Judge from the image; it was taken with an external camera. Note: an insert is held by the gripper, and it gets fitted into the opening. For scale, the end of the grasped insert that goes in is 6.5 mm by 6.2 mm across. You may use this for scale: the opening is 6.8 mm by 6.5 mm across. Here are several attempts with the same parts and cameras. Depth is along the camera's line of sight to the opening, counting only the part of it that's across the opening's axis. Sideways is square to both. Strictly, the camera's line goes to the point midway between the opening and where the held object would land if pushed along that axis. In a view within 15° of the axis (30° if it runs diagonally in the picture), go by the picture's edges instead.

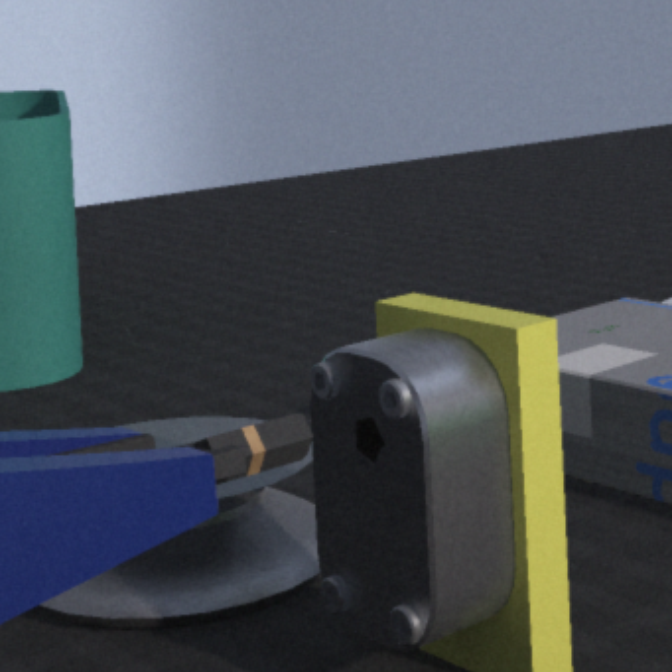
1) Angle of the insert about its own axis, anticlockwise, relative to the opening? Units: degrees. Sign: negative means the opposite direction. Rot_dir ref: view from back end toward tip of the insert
5.9
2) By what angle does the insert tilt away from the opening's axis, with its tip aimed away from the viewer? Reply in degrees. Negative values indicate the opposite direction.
-3.2
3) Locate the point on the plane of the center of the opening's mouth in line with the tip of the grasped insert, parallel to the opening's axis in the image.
[368, 414]
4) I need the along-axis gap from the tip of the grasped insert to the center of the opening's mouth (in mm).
12.4 mm

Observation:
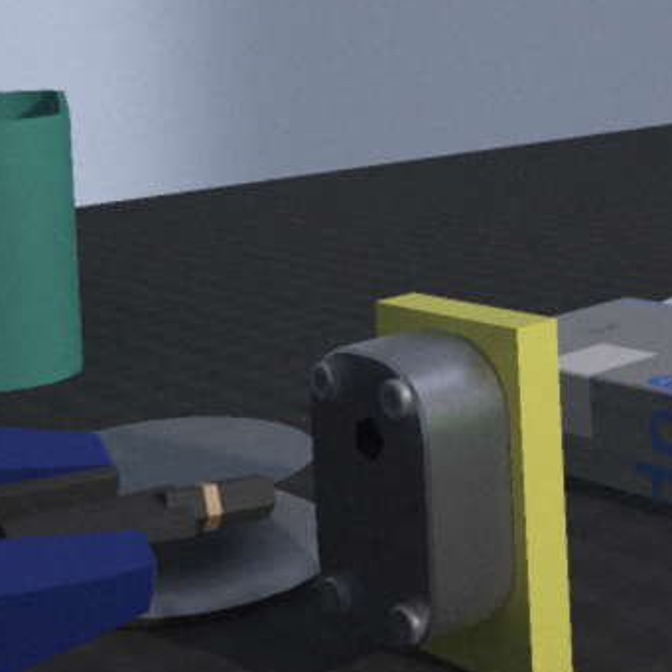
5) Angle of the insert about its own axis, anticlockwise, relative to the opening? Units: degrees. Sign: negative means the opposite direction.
-6.6
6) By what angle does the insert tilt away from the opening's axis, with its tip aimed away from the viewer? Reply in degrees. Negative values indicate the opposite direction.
-14.1
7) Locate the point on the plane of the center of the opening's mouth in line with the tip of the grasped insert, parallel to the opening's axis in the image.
[341, 470]
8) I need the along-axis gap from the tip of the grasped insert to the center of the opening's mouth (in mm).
13.5 mm
